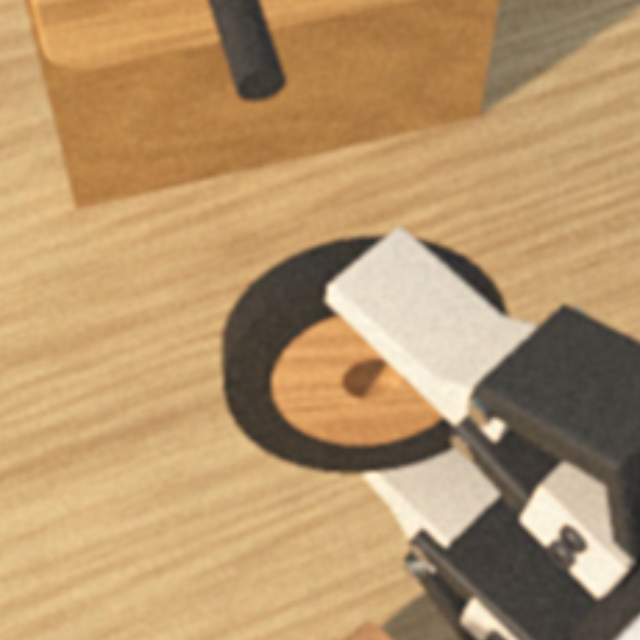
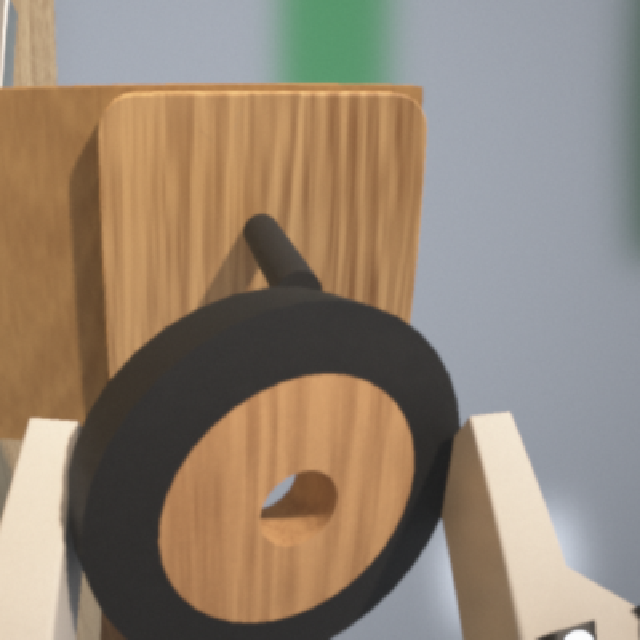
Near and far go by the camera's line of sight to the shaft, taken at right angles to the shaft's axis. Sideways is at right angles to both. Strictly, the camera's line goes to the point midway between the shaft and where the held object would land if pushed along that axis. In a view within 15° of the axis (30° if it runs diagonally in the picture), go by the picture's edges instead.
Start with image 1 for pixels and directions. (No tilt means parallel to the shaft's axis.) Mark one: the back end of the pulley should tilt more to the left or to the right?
right
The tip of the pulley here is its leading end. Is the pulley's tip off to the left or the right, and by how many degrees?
The right, 7°
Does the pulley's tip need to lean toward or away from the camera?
It needs to lean toward the camera.
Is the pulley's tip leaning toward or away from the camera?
It's leaning away from the camera.
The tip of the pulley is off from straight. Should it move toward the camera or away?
toward
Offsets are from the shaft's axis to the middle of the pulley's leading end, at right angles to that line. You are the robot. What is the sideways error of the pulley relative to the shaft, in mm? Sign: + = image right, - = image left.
+3.5 mm
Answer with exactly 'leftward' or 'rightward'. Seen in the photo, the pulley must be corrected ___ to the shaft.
leftward
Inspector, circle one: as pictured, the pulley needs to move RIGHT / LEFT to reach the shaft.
Left
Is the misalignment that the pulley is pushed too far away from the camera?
Yes
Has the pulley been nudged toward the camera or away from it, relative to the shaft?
Away from it
